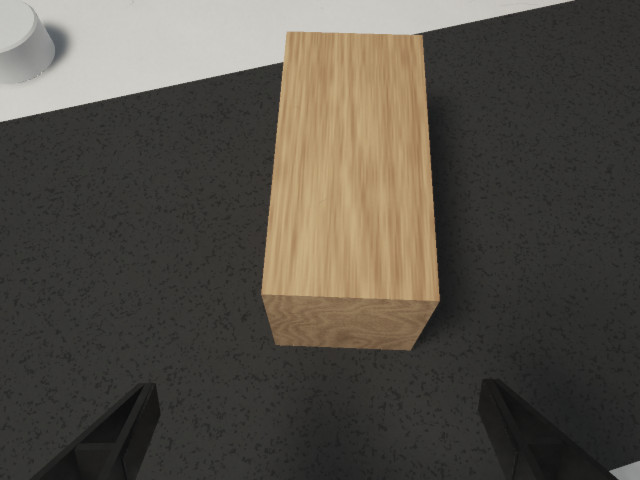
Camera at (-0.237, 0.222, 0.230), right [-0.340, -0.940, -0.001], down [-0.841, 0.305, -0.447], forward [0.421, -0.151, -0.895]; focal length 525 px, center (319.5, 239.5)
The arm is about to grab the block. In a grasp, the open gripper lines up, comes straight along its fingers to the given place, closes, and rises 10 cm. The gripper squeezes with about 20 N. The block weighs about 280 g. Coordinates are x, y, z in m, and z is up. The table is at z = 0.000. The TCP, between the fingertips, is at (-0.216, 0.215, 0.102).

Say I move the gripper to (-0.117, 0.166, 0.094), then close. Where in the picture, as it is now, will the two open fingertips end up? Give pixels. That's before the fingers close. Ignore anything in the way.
(243, 72) and (464, 70)

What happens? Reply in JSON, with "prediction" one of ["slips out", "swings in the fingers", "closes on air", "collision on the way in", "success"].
{"prediction": "closes on air"}

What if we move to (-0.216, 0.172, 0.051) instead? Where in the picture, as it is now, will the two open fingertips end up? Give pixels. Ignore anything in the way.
(326, 380) and (552, 378)

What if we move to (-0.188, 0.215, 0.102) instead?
(135, 292) and (428, 289)

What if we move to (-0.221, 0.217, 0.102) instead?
(155, 422) and (483, 417)
